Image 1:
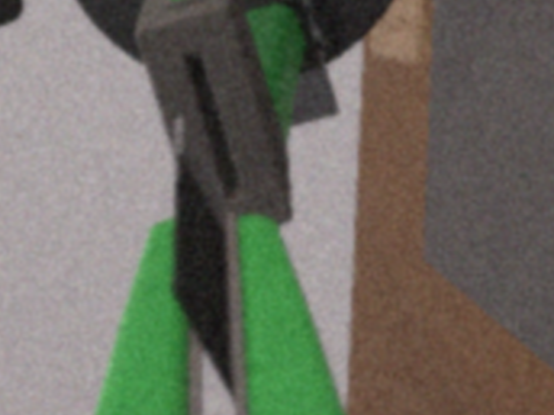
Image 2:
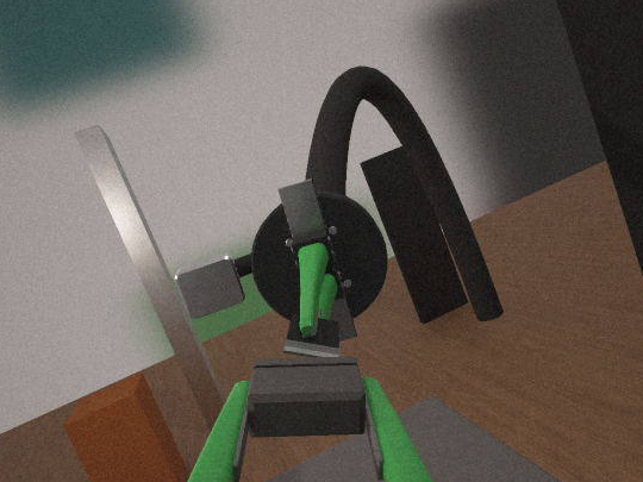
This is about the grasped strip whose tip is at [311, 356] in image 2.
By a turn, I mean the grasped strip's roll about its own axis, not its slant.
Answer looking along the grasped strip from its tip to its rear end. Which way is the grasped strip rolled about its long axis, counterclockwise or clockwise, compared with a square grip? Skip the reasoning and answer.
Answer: Clockwise
